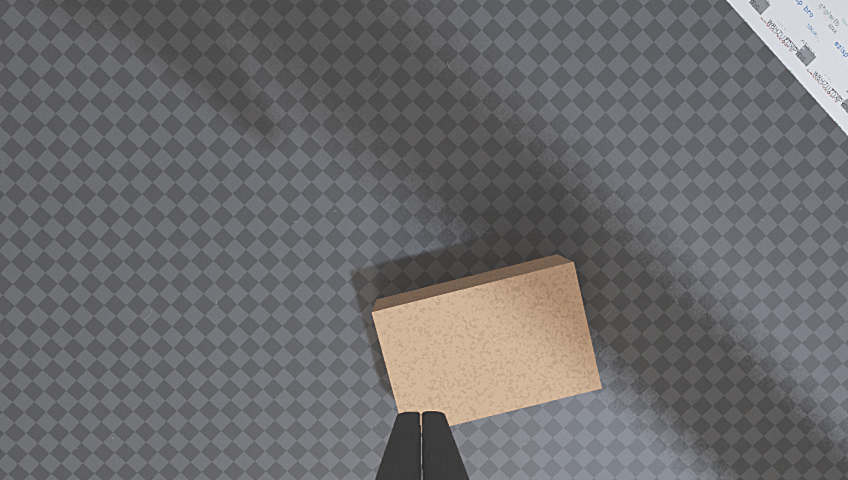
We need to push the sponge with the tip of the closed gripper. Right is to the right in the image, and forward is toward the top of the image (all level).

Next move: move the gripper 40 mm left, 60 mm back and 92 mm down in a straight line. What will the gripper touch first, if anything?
Nothing
